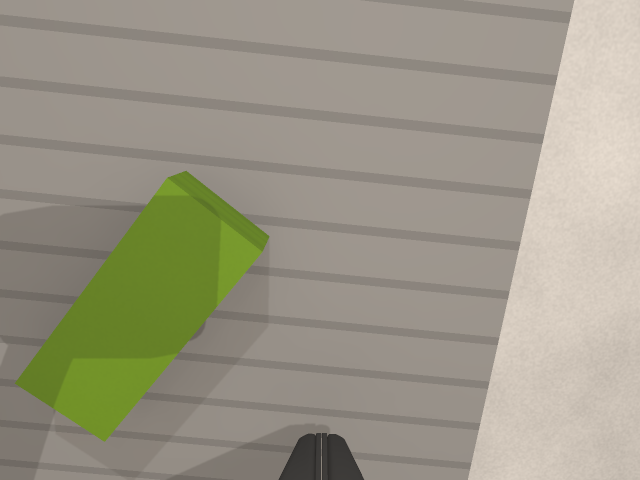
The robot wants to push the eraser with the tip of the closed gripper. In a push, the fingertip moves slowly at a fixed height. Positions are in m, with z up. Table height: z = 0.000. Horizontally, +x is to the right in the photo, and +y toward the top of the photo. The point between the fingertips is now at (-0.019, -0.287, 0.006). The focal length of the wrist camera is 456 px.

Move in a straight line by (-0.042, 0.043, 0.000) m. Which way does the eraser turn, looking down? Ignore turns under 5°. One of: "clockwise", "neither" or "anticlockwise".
anticlockwise

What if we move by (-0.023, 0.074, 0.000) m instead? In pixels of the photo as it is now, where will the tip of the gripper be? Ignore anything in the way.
(202, 105)

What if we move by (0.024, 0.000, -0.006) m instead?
(421, 424)
